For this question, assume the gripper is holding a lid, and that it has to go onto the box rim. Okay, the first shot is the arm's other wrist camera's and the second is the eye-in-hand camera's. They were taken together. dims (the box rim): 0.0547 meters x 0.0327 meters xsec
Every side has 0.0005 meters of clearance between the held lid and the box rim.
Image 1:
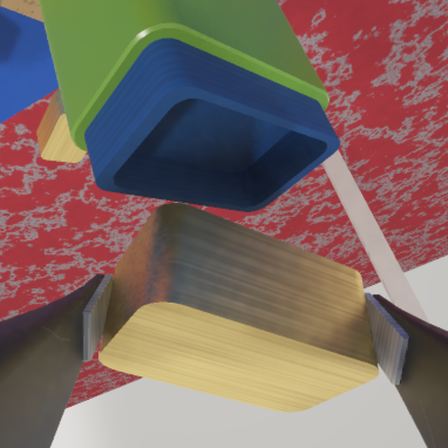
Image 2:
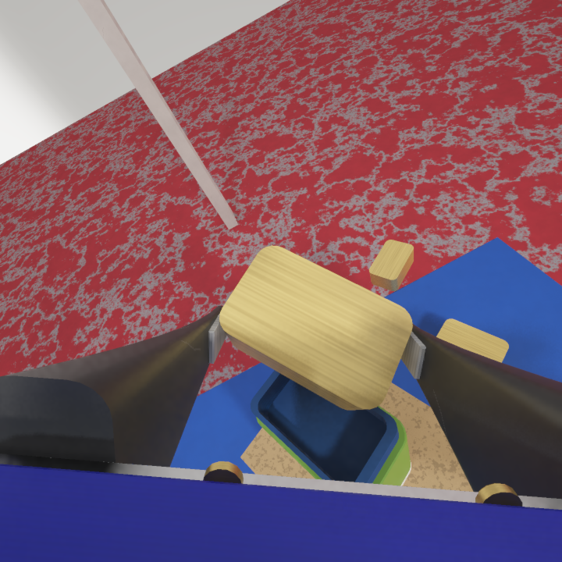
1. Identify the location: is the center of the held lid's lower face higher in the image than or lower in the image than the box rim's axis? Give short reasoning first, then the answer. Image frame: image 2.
Leading end at (308, 336), box rim at (317, 414)
Gap along the axis ≈ 17.5 mm
Pushed straight on, it lands at (318, 353)
Its miss has a component of 60.5 px toward the top of the picture
Scale that way ≈ 2.36 px/mm
Offset = 60.5 / 2.36 = 25.6 mm
So: Higher
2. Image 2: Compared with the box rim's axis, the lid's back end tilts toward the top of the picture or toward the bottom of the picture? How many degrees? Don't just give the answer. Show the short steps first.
Leading end at (308, 336)
20 mm back along its center line: (314, 323)
If it were straight, that would be at (294, 312)
The difference has a component of 12.0 px toward the bottom of the picture
At about 2.5 px/mm, that's 12.0 / 2.5 = 4.8 mm
Its back end leans asin(4.8 / 20) = 14° that way, so its leading end points toward the top of the picture
So: 14° down
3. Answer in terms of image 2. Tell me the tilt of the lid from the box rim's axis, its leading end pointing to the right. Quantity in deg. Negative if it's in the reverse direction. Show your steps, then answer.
Leading end at (308, 336)
20 mm back along its center line: (314, 323)
If it were straight, that would be at (294, 312)
The difference has a component of 18.5 px to the right
At about 2.79 px/mm, that's 18.5 / 2.79 = 6.6 mm
Its back end leans asin(6.6 / 20) = 19° that way, so its leading end points to the left
So: -19
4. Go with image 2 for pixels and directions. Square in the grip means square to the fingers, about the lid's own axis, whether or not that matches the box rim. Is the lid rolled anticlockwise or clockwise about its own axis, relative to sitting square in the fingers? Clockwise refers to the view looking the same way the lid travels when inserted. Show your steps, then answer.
Across its leading end, its midline runs from (246, 303) to (375, 372)
Square in the fingers, that would run from (236, 331) to (381, 342)
So it's rolled about 25° clockwise
So: Clockwise
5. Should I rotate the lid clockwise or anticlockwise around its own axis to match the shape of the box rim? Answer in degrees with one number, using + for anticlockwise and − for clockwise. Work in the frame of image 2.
-10
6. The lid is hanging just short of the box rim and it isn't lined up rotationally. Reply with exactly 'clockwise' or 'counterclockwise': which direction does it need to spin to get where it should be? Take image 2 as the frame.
clockwise
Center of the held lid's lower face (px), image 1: (236, 274)
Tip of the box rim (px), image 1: (226, 163)
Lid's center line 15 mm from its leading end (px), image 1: (236, 326)
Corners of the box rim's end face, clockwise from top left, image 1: (175, 80), (348, 142), (257, 213), (87, 188)
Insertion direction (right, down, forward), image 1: [-0.29, -0.86, 0.42]
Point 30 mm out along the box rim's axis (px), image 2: (295, 392)
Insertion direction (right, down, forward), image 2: [0.33, 0.56, 0.76]
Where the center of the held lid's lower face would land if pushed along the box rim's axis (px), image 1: (216, 218)
